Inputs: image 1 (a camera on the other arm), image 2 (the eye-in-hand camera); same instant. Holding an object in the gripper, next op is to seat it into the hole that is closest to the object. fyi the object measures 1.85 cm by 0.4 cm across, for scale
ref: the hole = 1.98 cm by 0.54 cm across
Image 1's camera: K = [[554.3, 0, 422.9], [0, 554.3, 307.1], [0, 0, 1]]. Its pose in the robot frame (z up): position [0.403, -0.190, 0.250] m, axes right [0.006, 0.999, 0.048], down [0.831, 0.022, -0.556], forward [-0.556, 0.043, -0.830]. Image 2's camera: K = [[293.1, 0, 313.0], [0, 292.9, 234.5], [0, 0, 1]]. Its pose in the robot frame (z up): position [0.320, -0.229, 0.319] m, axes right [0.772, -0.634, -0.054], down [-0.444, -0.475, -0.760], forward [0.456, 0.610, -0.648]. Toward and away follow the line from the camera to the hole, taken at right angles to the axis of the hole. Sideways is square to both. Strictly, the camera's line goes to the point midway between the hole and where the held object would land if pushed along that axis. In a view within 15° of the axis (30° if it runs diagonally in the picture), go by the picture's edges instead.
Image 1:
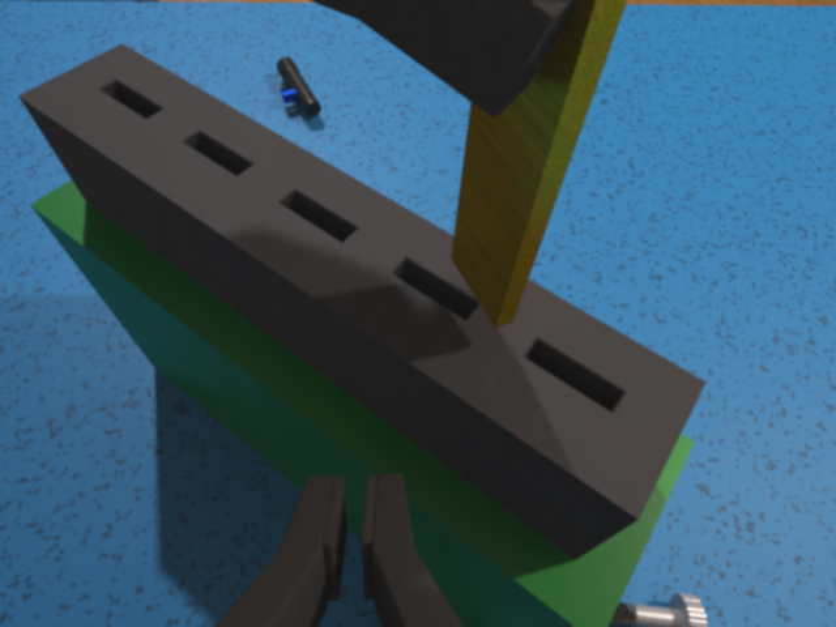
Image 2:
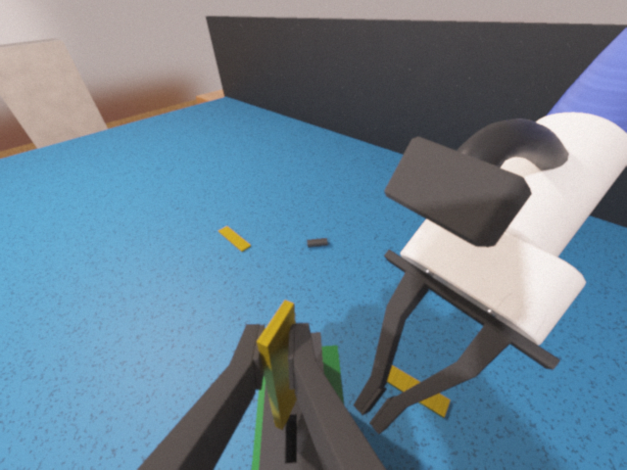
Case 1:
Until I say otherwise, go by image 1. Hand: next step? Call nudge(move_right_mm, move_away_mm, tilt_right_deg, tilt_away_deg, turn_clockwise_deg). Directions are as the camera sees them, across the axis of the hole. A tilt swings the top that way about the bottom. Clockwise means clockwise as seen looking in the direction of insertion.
nudge(-9.5, 3.7, 0, 4, -27)
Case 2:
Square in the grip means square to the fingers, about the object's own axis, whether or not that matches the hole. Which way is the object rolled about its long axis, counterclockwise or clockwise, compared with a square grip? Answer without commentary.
Clockwise
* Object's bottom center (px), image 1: [480, 289]
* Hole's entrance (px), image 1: [434, 287]
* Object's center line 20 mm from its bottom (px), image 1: [495, 226]
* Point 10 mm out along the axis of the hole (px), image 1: [438, 258]
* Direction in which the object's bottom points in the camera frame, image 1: [-0.03, 0.51, 0.86]
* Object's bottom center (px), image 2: [288, 409]
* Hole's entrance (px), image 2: [291, 437]
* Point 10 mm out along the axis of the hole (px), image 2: [289, 430]
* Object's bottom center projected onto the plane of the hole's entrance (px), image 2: [289, 414]
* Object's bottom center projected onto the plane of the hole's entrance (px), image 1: [476, 308]
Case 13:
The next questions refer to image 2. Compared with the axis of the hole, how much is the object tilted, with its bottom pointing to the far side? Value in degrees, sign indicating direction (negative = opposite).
0
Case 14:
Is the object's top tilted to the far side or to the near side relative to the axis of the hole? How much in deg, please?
0°
